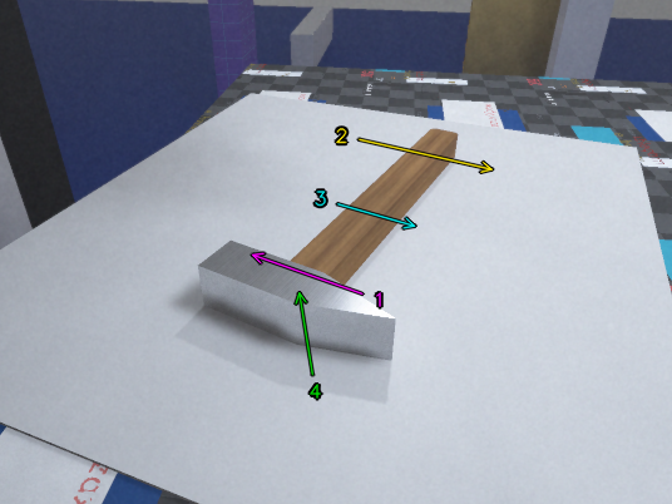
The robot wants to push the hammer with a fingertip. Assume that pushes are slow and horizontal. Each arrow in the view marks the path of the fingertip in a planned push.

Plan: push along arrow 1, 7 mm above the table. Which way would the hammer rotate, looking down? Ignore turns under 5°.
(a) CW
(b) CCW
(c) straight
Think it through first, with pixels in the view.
The push goes from (362, 293) to (252, 254).
In the view, it goes mostly left.
The center of mass is at (299, 281). Projected to the push's height, it's at (299, 289).
The push's line passes above the center of mass.
Pushing left, above the center of mass, turns it counterclockwise.
Answer: b
